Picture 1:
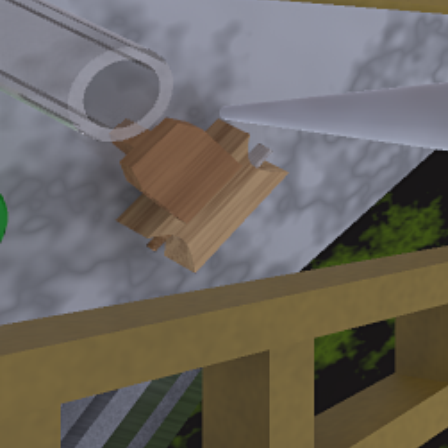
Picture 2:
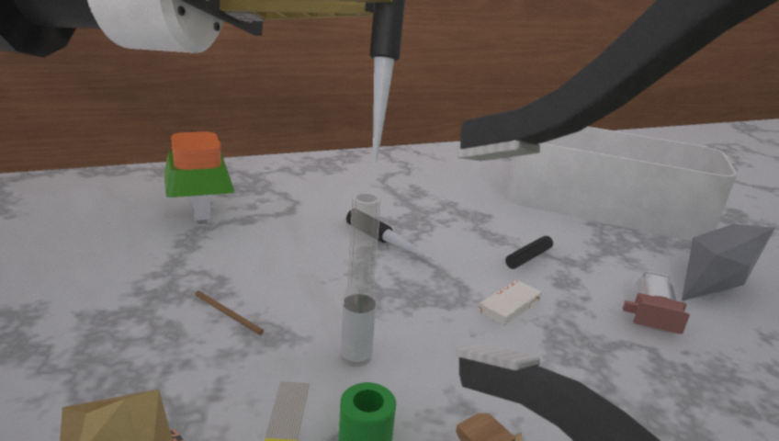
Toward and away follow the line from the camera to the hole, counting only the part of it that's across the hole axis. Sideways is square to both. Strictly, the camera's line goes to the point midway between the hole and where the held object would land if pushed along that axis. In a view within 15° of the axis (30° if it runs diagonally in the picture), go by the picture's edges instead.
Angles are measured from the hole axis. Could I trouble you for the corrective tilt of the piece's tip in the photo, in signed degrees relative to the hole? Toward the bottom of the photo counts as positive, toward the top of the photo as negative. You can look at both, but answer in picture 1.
-15°
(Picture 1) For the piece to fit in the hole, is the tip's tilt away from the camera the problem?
Yes
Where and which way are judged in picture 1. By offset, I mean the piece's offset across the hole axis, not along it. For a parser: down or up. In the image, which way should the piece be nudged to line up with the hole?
down
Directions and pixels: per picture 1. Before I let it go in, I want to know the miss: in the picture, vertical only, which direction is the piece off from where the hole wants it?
Up
